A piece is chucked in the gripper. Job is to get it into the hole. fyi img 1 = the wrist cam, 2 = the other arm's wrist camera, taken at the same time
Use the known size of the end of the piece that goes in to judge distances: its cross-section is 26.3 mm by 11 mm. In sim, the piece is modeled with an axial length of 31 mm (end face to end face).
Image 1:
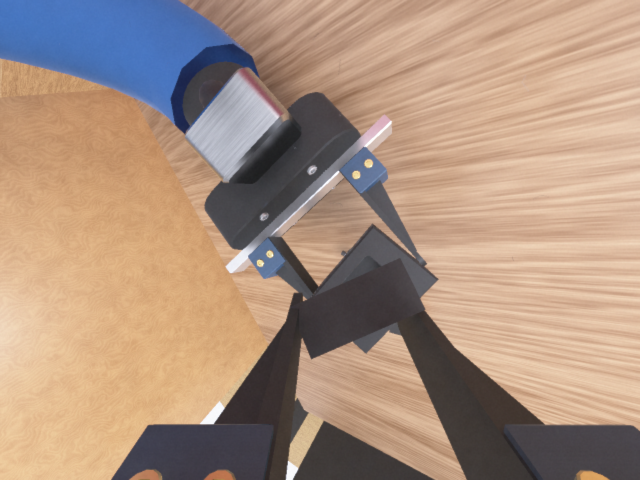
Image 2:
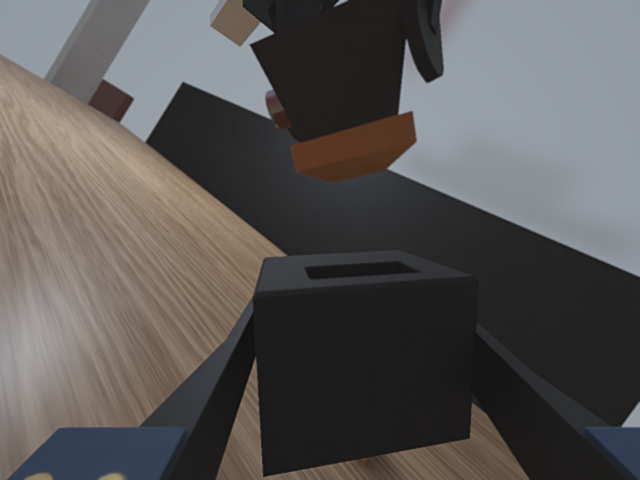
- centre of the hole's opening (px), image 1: (358, 285)
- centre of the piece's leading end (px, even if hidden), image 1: (352, 295)
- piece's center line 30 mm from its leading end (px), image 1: (355, 308)
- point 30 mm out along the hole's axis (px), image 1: (353, 308)
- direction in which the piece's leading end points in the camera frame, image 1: [0.10, 0.11, 0.99]
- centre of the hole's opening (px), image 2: (360, 269)
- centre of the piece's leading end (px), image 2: (358, 176)
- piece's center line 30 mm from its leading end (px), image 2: (331, 33)
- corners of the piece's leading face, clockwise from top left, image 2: (331, 182), (335, 181), (385, 170), (385, 170)
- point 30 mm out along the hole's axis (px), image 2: (360, 147)
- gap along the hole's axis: 23 mm
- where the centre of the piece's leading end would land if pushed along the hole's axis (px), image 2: (359, 271)
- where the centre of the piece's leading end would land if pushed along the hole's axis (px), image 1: (356, 280)
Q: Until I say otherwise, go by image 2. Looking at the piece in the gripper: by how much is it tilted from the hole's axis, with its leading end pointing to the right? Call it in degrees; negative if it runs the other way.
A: 10.6
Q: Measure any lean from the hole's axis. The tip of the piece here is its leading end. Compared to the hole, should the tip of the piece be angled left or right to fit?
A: Left.
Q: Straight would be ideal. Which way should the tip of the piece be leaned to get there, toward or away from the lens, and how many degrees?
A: Toward the lens, 6.6°
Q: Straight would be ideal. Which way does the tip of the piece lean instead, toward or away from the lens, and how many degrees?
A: Away from the lens, 6.6°
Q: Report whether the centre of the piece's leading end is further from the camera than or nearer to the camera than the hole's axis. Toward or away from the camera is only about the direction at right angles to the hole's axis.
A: nearer
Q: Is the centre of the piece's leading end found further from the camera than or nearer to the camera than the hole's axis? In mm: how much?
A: nearer, 2 mm
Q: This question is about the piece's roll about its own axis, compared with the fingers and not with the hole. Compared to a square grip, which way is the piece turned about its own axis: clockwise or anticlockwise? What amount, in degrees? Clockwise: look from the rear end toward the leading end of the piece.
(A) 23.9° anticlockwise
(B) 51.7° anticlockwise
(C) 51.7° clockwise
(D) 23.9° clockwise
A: A
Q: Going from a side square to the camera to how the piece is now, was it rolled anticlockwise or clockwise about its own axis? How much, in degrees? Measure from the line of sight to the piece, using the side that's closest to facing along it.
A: clockwise, 6.4°
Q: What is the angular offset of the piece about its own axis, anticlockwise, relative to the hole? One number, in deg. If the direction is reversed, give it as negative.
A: -24.9
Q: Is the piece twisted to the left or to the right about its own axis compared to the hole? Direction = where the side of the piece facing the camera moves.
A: left
